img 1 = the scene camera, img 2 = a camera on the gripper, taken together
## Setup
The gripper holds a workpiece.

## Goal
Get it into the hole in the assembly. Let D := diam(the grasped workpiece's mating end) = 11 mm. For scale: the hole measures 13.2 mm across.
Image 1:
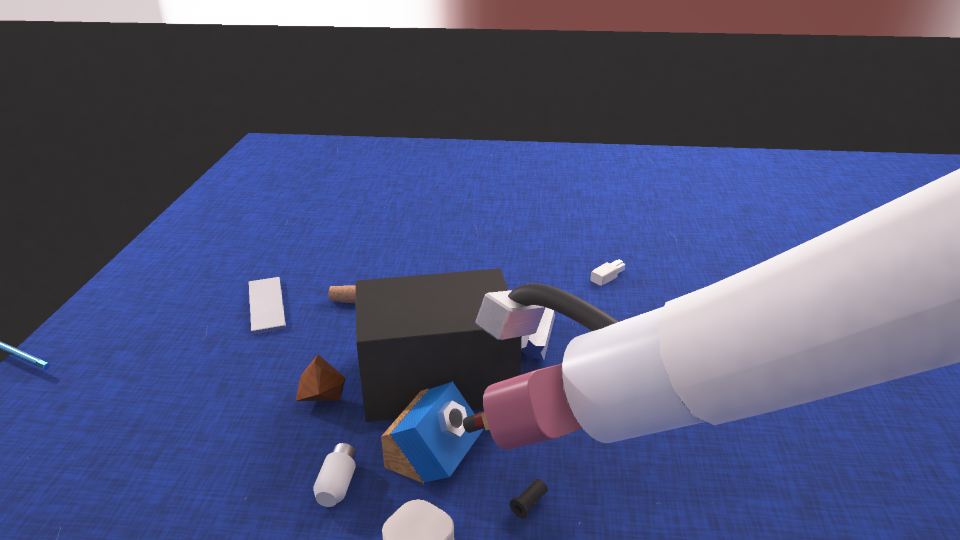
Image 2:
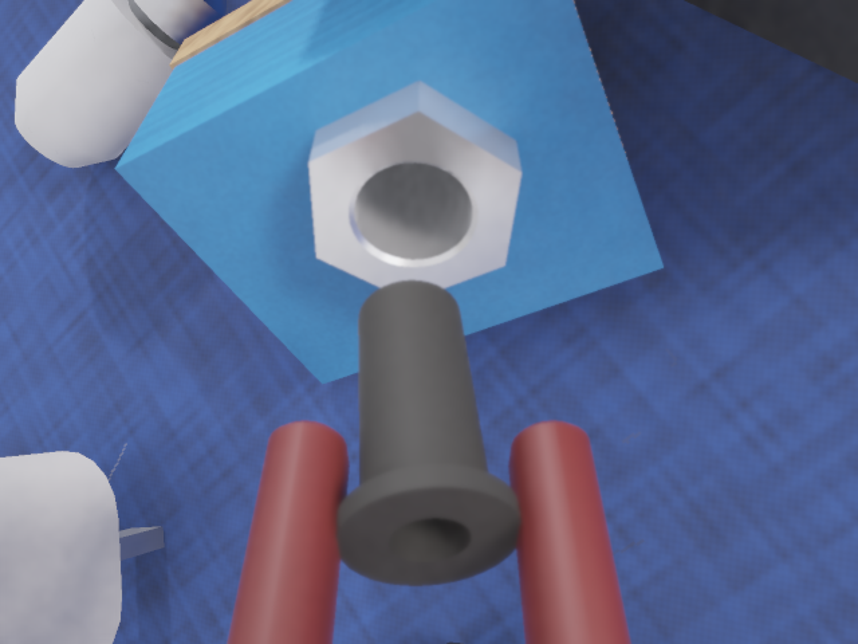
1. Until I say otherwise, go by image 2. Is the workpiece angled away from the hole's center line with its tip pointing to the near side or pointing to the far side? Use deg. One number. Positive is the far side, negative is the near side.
3

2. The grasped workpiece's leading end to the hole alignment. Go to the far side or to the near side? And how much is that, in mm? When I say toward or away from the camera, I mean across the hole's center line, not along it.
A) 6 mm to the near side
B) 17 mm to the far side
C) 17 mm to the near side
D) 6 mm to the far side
A

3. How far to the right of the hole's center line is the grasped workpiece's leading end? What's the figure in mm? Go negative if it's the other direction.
0
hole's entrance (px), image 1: [456, 418]
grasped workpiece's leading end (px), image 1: [468, 425]
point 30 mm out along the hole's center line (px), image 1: [487, 409]
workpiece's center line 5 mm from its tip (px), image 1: [473, 423]
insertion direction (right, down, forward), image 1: [-0.72, 0.32, 0.62]
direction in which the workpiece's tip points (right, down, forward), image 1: [-0.75, 0.37, 0.54]
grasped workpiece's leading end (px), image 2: [409, 319]
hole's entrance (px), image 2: [413, 217]
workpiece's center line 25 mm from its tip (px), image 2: [428, 529]
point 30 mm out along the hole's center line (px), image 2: [407, 444]
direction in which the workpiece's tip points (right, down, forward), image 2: [-0.08, -0.67, 0.73]
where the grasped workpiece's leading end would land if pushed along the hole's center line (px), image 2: [411, 261]
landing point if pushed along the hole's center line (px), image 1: [458, 427]

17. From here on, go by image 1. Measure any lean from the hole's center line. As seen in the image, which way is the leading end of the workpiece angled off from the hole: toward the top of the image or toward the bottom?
bottom

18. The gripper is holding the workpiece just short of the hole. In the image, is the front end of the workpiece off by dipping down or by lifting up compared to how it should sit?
down
